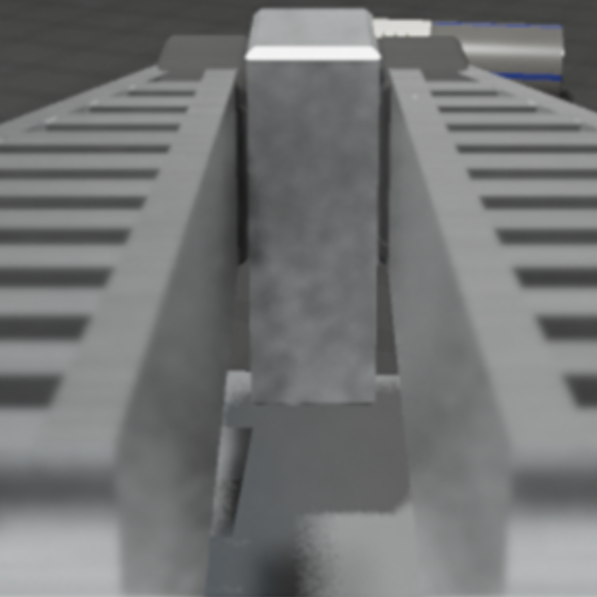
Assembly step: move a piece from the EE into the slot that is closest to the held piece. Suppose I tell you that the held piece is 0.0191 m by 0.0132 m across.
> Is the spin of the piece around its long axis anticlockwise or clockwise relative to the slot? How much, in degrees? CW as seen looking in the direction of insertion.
anticlockwise, 3 deg
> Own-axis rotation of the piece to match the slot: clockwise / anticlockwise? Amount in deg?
clockwise, 3 deg
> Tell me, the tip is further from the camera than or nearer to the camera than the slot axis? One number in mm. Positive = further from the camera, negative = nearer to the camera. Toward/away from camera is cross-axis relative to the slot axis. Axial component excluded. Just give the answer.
-3
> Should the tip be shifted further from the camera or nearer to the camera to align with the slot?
further
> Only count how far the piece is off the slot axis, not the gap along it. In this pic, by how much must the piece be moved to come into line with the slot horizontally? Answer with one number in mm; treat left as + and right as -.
+17 mm
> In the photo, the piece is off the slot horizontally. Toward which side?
The right side
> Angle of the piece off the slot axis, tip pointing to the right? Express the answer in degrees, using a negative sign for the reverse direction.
0
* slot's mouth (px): (169, 476)
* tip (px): (313, 367)
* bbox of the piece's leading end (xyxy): [259, 333, 367, 405]
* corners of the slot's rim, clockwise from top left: (114, 423), (253, 427), (232, 536), (73, 531)
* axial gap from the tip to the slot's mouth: 15 mm
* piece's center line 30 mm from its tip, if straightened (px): (313, 113)
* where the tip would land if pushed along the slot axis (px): (313, 485)
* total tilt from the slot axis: 0 deg
